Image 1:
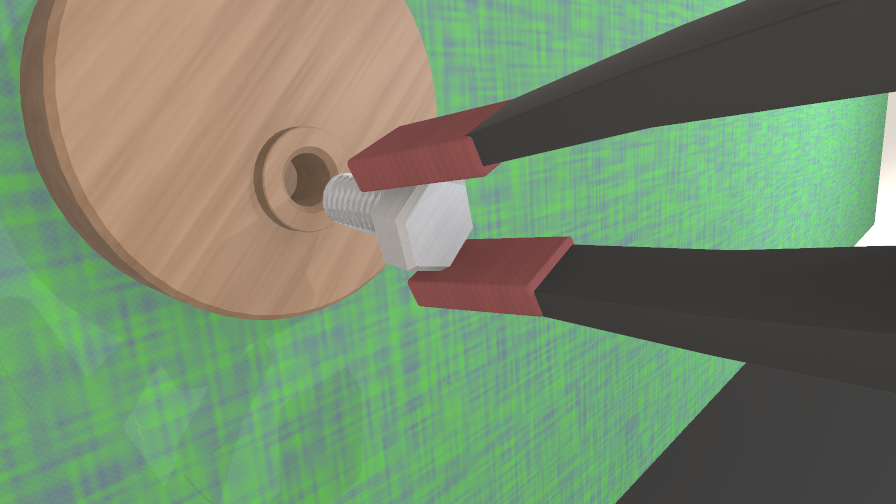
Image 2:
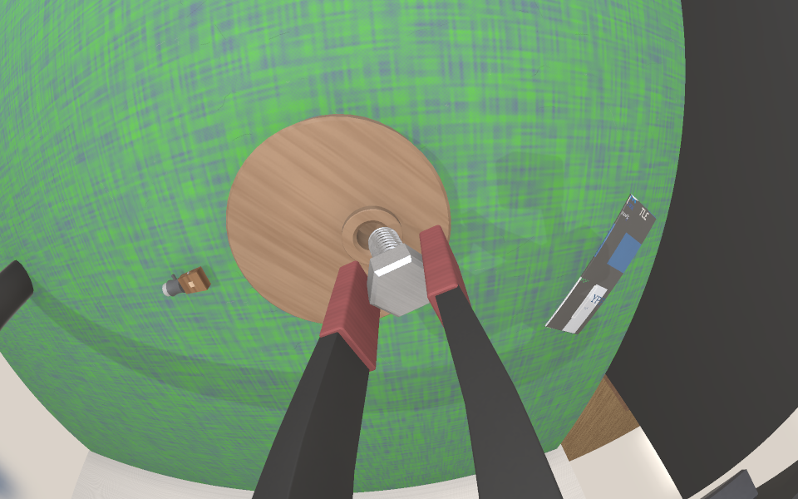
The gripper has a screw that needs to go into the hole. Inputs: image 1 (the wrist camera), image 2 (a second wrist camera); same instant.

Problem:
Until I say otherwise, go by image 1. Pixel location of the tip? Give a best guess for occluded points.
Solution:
(343, 197)
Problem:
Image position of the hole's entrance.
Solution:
(311, 180)
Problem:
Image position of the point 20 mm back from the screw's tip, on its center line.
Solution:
(385, 209)
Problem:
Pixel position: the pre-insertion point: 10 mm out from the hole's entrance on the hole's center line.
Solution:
(330, 180)
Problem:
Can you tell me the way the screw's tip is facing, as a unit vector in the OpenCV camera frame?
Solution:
[-0.71, -0.23, 0.66]
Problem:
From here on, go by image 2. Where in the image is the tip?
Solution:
(383, 240)
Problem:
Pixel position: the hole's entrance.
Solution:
(372, 238)
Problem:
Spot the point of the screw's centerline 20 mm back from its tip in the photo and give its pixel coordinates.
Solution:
(392, 261)
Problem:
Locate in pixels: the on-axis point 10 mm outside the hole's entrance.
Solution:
(373, 247)
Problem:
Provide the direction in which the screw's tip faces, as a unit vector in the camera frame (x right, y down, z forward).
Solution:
[-0.24, -0.47, 0.85]
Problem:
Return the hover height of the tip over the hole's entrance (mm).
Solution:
11
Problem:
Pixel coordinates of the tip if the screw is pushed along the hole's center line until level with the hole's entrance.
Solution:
(381, 231)
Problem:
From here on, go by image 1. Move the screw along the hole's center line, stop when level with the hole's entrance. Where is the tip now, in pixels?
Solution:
(322, 196)
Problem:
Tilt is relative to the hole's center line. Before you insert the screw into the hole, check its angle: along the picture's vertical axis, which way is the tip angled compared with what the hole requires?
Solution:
Up
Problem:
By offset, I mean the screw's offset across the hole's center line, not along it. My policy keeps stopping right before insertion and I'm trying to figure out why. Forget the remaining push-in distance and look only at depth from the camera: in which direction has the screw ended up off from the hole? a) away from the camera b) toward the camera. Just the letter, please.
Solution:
a
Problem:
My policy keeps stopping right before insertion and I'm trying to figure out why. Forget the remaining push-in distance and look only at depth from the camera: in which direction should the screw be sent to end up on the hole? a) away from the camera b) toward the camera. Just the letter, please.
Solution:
b
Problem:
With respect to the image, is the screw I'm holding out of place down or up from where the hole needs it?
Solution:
down
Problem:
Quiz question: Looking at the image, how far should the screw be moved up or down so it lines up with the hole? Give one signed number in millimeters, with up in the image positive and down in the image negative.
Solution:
+5 mm
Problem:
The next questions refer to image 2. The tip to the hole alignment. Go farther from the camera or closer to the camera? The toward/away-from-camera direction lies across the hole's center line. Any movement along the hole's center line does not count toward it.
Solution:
Farther
